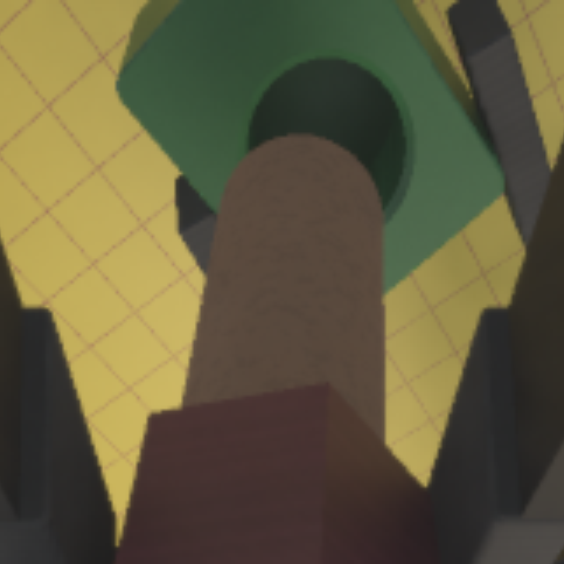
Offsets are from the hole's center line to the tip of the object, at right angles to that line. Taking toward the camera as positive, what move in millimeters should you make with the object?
3.0 mm
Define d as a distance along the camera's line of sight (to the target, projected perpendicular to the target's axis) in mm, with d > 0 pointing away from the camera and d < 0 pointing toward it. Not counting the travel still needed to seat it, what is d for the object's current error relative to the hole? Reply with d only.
3.0
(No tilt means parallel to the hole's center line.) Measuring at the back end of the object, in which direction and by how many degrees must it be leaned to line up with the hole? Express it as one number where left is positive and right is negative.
-3°
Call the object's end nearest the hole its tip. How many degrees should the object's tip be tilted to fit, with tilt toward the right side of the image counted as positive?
-3°
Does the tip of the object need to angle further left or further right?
Further left
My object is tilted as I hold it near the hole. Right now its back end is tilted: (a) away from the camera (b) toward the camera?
a
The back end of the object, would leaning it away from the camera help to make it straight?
No
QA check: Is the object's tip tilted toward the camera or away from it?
The tip is tilted 3° toward the camera.
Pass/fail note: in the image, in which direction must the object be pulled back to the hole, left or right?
Right
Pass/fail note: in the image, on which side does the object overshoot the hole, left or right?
Left
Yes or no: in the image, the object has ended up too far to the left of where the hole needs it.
Yes
